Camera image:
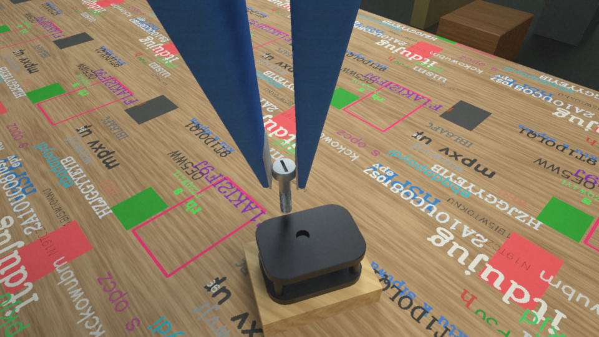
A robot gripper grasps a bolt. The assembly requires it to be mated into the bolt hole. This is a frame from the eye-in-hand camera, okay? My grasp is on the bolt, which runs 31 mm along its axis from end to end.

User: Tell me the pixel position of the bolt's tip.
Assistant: [286, 209]

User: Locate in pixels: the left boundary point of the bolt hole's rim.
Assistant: [295, 235]

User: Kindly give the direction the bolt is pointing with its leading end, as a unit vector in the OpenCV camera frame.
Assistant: [0.00, 0.70, 0.71]

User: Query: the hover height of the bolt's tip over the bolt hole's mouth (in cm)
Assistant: 0.23 cm

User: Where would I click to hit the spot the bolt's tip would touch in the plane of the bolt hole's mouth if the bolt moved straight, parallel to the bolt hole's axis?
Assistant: [286, 212]

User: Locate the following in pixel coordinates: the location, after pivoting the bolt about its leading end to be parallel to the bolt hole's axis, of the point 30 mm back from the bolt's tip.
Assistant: [284, 165]

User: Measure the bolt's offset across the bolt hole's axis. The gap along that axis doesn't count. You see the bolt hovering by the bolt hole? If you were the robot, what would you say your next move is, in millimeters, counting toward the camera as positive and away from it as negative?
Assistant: +14.7 mm

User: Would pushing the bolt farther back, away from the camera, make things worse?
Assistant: Yes

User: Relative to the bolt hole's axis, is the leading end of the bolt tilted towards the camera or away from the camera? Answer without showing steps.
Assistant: Away

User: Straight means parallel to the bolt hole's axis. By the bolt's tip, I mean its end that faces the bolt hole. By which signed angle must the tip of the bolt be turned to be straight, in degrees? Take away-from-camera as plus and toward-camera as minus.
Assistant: -3°
